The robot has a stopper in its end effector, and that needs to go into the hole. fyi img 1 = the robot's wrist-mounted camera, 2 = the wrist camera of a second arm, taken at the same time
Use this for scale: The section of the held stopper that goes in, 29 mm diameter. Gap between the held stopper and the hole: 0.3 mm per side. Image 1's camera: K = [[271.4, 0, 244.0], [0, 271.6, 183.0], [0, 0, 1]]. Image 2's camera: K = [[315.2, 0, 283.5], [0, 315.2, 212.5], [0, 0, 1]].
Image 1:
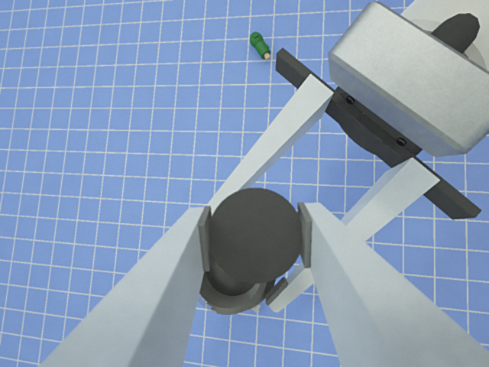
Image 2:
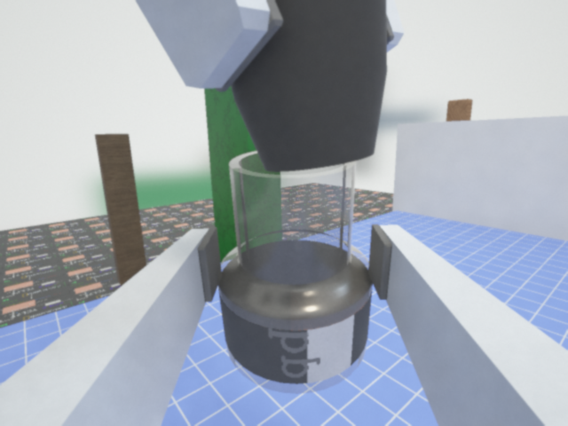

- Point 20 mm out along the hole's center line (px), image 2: (290, 81)
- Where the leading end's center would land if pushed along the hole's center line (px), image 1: (255, 225)

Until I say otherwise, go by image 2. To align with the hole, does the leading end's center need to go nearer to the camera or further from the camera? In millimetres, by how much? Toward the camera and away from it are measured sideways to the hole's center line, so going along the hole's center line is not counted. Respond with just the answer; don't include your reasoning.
Further, 21.9 mm

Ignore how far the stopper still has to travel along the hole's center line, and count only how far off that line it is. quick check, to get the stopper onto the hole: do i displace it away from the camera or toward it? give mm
away from the camera, 21.9 mm
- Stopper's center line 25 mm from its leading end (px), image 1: (255, 233)

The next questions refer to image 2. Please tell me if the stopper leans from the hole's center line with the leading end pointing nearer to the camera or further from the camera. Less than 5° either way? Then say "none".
Nearer
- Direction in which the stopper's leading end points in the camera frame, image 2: [0.16, 0.95, 0.26]
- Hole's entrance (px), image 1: (227, 271)

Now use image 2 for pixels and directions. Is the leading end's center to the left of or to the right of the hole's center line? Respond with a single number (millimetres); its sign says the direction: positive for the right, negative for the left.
6.1
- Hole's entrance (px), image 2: (292, 160)

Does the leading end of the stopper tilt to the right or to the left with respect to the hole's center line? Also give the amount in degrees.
Right, 8°

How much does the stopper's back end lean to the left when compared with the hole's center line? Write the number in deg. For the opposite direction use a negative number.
8
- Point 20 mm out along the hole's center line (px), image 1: (221, 276)
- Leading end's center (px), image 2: (318, 160)
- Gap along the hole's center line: 5.1 mm
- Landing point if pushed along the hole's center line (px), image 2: (318, 184)
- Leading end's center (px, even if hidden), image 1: (255, 224)
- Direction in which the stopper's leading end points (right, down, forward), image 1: [0.04, 0.03, 1.00]
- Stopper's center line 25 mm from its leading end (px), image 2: (300, 25)
